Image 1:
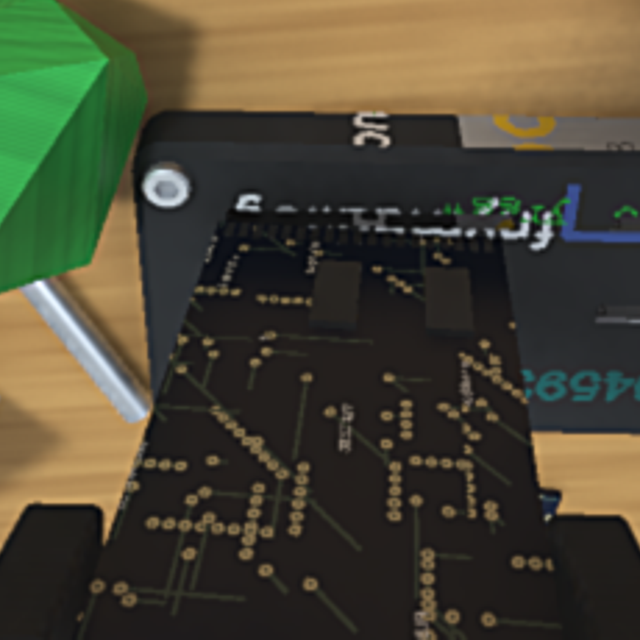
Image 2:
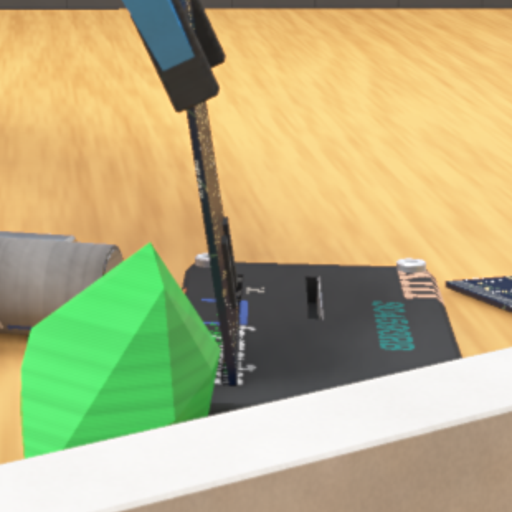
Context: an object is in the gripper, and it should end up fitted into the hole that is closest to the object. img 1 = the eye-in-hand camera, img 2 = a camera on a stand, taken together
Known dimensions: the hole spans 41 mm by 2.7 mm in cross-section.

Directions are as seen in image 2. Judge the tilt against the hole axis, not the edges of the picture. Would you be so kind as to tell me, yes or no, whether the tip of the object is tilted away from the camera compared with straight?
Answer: Yes
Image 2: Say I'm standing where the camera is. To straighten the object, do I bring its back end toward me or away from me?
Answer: Away
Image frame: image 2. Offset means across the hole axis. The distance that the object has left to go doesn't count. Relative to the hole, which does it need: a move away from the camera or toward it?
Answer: away
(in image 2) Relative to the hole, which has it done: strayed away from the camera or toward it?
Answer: toward
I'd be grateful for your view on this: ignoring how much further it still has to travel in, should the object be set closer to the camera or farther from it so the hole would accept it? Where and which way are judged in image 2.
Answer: farther
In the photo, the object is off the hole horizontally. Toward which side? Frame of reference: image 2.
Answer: The right side
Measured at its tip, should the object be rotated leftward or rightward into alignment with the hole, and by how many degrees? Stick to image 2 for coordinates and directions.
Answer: Leftward, 10°
